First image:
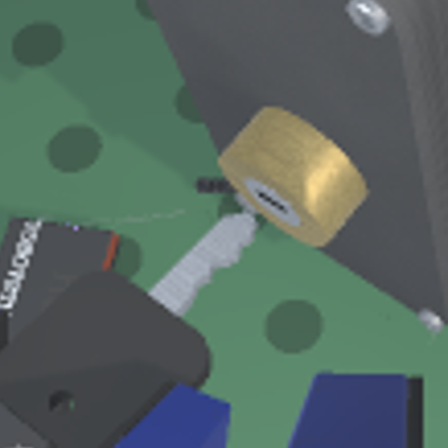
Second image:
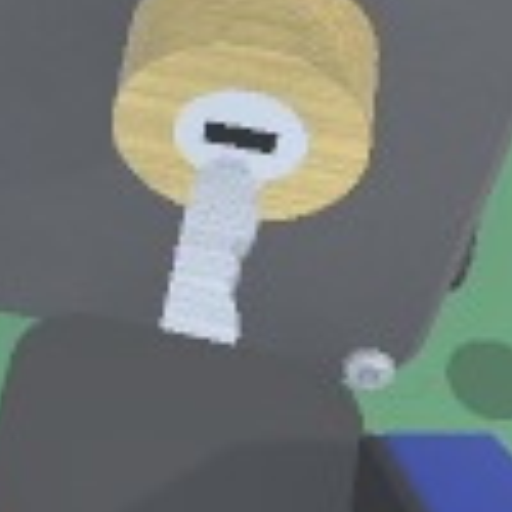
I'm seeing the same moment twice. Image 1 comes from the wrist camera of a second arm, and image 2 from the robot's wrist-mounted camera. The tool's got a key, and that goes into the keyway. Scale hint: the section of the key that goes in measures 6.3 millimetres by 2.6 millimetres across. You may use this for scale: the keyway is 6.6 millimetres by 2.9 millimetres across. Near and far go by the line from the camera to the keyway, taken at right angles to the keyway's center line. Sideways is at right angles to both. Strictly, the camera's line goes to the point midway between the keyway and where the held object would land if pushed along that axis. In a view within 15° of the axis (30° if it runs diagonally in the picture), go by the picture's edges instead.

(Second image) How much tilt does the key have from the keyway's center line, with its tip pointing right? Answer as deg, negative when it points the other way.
+1

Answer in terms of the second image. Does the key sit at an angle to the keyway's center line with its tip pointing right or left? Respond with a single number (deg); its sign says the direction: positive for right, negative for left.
+1

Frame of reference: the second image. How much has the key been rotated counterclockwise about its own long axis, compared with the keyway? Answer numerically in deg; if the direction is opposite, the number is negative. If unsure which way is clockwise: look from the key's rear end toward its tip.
0

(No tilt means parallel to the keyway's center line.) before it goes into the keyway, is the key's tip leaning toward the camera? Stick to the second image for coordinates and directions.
no

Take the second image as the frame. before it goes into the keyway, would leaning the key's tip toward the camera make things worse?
no

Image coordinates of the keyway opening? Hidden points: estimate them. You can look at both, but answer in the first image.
(272, 202)

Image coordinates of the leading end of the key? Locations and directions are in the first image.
(251, 218)

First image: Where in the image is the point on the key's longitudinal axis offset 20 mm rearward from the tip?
(170, 300)

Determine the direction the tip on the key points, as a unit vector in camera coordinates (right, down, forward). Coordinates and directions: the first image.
[0.60, -0.70, 0.38]

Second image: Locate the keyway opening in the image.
(240, 137)

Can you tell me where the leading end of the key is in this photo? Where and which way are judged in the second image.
(231, 168)

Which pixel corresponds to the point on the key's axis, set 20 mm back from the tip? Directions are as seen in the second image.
(198, 334)

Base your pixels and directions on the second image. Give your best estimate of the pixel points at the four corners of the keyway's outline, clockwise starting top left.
(206, 119), (278, 134), (273, 154), (202, 140)

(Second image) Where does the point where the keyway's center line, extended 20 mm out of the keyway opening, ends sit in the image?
(212, 314)

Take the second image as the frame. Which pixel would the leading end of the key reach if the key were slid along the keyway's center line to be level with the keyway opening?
(237, 127)

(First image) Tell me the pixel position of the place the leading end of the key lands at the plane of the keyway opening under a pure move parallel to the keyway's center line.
(269, 197)
